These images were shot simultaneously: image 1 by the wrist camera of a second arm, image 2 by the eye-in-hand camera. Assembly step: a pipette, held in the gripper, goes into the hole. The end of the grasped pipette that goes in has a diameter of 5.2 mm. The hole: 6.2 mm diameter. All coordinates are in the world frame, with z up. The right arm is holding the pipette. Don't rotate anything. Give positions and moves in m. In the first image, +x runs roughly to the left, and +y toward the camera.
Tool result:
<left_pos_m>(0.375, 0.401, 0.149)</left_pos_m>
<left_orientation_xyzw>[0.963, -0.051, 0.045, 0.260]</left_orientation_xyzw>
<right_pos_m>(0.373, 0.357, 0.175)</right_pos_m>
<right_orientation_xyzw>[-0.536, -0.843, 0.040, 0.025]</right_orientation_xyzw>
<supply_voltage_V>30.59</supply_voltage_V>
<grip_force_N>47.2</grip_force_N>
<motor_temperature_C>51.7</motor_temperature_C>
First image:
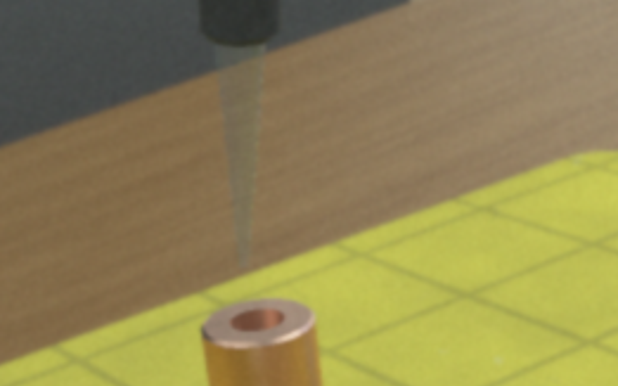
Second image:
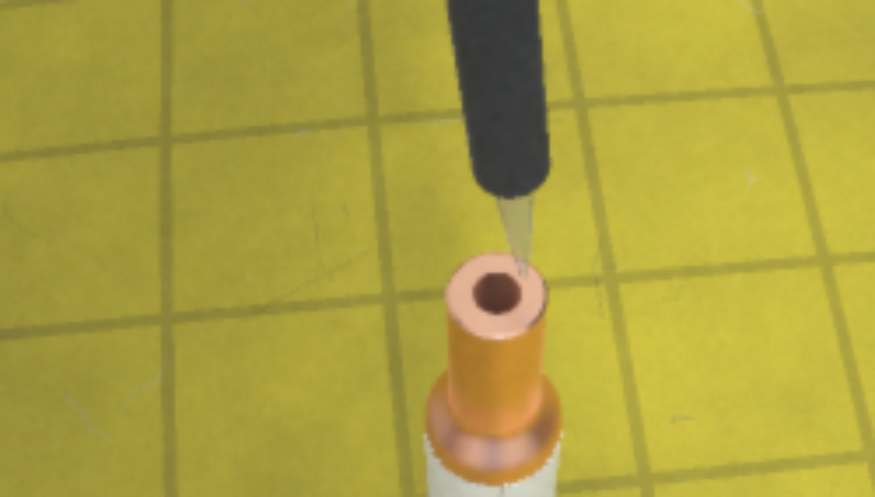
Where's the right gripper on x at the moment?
0.373 m

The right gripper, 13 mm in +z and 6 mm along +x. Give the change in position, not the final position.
(0.006, 0.000, 0.013)

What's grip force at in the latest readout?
47.2 N

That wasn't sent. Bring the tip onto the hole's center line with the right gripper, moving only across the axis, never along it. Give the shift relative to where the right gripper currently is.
(-0.001, 0.003, 0.000)
